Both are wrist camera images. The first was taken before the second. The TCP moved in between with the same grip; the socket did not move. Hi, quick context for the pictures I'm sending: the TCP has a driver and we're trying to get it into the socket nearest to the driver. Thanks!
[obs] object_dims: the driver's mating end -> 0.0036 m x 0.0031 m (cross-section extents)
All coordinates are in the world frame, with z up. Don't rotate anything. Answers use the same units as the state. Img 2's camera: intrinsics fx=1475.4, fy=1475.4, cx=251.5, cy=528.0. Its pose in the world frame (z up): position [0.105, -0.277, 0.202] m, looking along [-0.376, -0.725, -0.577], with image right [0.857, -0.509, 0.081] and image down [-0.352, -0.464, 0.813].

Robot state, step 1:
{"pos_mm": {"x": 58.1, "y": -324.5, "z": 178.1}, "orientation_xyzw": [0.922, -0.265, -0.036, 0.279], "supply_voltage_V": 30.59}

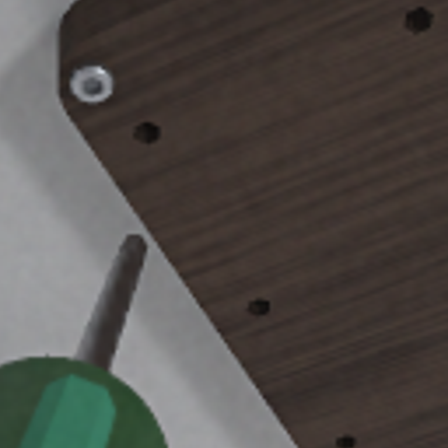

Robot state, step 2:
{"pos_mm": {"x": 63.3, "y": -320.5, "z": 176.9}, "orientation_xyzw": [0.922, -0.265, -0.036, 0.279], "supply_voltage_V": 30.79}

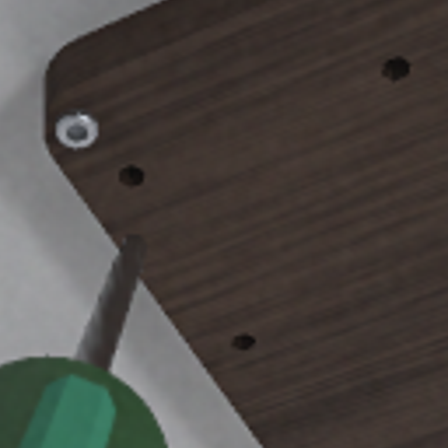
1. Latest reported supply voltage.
30.79 V
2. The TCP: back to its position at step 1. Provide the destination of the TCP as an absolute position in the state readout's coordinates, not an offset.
{"x": 58.1, "y": -324.5, "z": 178.1}
